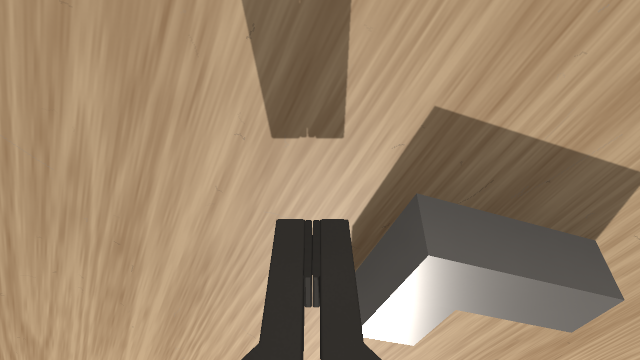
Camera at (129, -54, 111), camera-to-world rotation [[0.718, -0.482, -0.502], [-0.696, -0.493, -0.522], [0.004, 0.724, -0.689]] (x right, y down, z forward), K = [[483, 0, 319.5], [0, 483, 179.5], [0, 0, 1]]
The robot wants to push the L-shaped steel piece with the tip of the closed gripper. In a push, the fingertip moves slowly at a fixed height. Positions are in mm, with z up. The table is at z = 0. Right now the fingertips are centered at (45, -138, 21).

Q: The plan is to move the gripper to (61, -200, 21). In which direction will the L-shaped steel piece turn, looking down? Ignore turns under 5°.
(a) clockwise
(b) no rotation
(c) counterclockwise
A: b

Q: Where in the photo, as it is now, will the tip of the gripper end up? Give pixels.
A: (466, 291)

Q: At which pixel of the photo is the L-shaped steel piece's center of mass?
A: (468, 274)

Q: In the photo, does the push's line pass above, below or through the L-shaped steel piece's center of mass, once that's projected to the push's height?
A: Through it
